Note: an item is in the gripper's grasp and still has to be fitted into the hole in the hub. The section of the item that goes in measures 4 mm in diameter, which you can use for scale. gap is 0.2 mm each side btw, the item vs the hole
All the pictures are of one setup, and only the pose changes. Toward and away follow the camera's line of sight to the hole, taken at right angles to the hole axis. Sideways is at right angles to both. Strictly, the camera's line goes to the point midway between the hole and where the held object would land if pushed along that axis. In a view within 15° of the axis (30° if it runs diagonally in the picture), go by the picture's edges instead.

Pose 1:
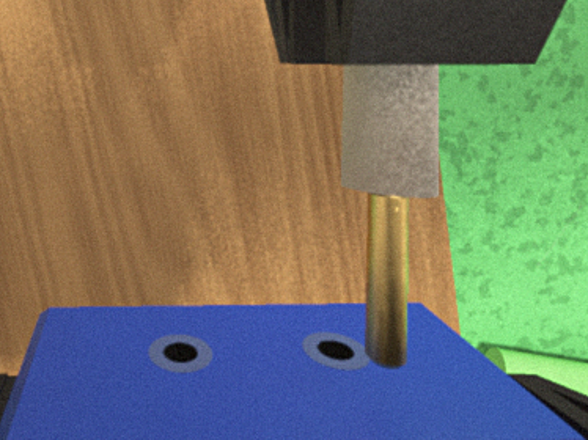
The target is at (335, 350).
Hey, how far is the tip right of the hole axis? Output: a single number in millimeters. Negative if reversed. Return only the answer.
5
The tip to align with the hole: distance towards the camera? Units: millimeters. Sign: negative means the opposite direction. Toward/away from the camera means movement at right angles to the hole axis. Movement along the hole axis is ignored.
-7
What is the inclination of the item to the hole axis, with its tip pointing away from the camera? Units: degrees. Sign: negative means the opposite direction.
-6
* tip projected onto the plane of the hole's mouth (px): (385, 397)

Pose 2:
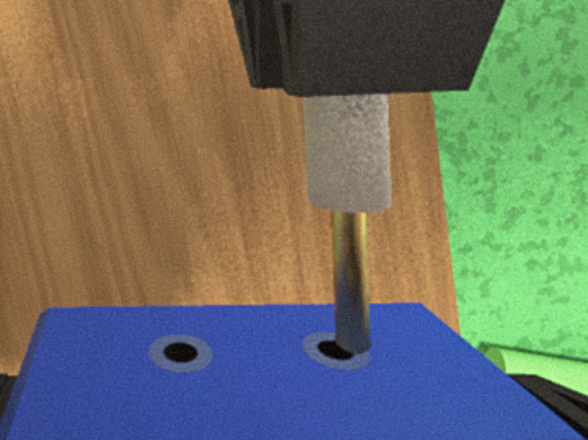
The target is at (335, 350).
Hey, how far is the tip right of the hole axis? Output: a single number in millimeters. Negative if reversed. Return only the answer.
2
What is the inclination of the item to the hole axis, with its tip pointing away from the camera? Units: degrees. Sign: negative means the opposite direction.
1
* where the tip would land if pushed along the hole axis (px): (352, 352)

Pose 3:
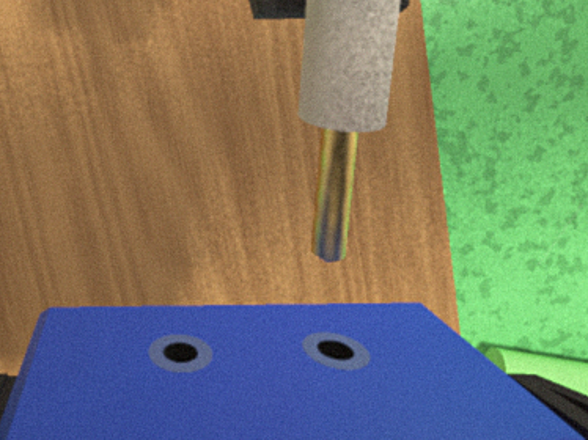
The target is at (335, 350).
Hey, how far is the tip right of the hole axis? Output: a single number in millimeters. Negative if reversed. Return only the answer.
-1
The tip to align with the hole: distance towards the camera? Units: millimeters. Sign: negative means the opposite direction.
0
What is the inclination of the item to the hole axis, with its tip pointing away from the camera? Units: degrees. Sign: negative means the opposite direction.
11
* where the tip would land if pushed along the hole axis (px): (327, 347)

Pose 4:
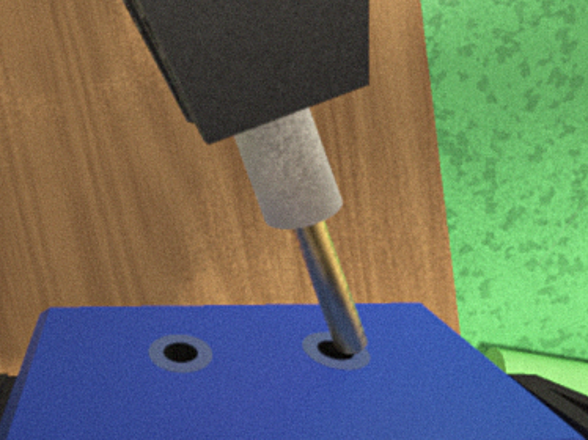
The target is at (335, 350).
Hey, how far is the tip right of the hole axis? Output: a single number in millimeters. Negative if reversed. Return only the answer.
2
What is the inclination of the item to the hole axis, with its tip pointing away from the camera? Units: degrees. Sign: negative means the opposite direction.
9
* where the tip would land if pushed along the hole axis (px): (352, 351)

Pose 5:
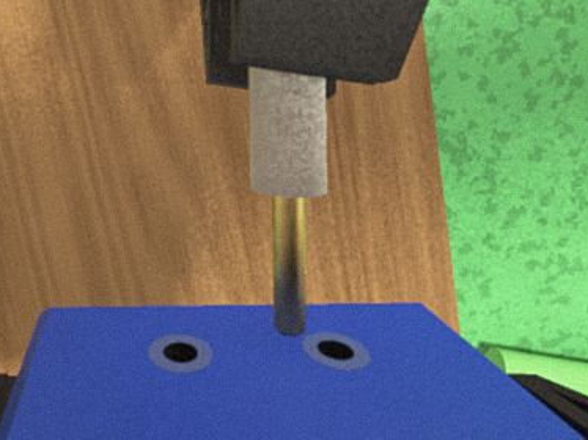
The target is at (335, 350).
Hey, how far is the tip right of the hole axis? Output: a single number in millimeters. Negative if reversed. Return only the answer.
-5
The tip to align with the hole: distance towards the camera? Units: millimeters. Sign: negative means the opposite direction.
0
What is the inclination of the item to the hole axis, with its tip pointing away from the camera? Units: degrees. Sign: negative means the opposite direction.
-2
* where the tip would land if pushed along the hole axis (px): (289, 340)

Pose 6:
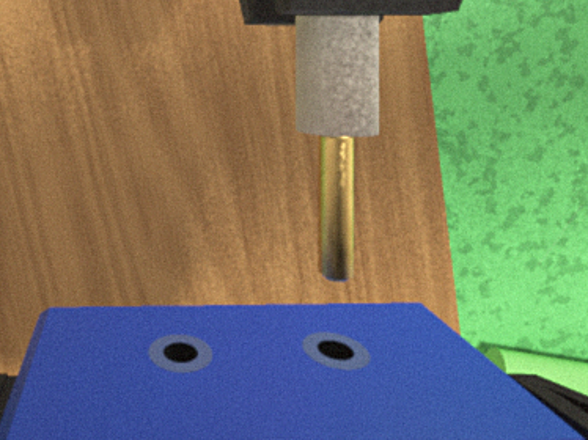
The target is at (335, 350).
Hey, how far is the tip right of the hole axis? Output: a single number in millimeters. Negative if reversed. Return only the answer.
0
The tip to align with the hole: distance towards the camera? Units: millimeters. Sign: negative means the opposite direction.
0
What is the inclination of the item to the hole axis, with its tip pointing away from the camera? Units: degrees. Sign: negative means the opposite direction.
0
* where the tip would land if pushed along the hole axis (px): (335, 350)

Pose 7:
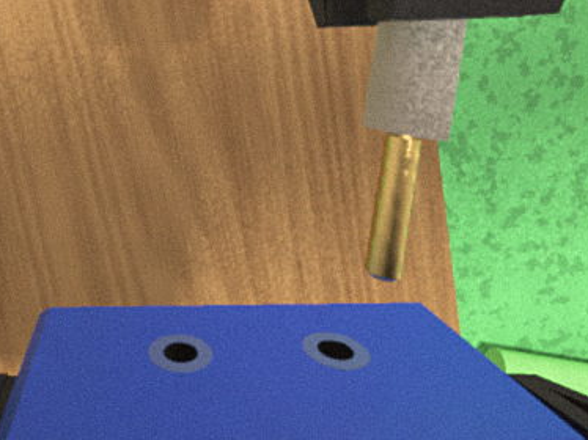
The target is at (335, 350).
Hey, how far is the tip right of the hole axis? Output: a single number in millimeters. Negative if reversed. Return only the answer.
5
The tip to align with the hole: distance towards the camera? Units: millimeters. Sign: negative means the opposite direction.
2
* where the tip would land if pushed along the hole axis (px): (381, 349)
